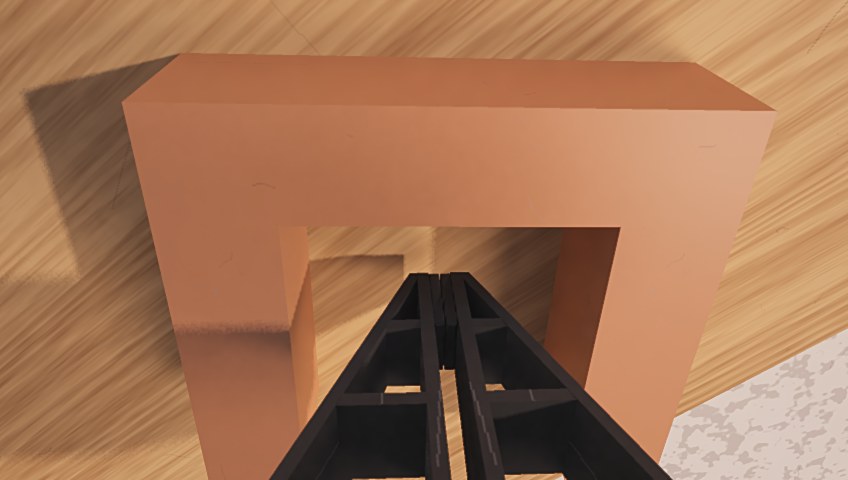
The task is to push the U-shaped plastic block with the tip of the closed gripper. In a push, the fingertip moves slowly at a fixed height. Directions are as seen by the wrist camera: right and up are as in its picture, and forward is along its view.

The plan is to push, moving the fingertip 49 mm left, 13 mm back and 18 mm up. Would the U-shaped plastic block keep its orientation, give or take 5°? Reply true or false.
false
